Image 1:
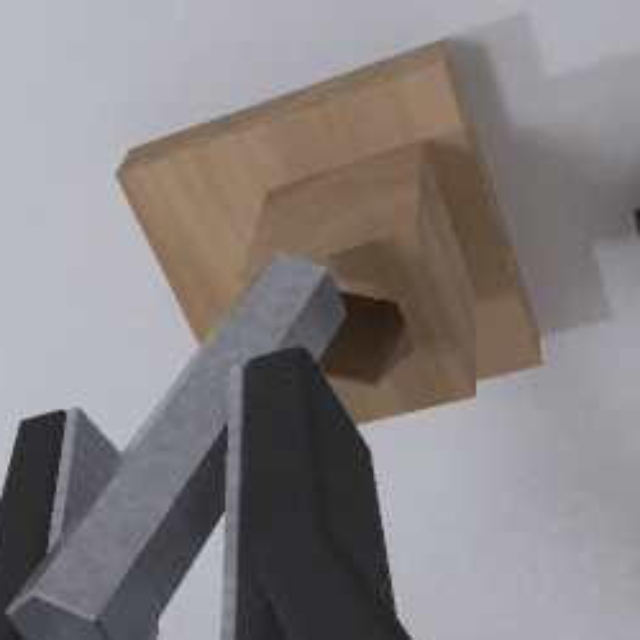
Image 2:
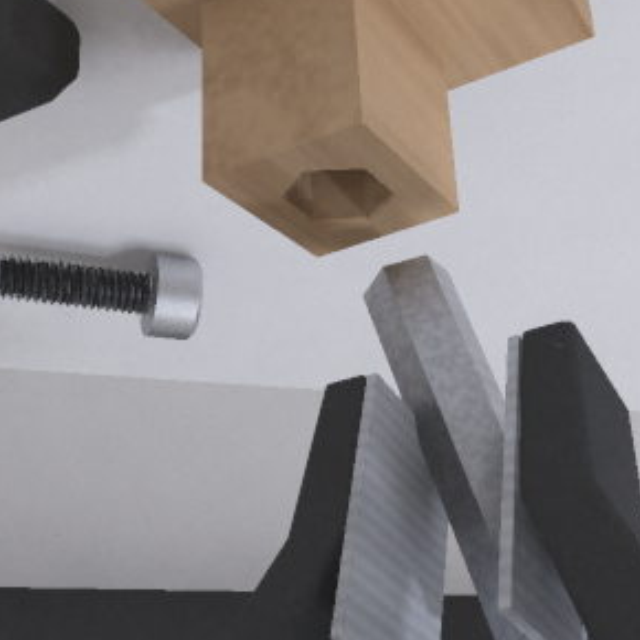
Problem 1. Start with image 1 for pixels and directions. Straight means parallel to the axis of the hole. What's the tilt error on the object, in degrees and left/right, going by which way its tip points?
15° right

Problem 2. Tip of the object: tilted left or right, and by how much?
Right by 15°

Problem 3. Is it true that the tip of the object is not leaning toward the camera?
No

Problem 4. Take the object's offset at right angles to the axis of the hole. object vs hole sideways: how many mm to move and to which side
8.7 mm, right

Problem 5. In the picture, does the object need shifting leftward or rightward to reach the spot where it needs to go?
It needs shifting rightward.

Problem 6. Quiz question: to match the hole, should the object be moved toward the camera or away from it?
Away from it

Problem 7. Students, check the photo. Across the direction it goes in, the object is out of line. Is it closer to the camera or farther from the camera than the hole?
Closer
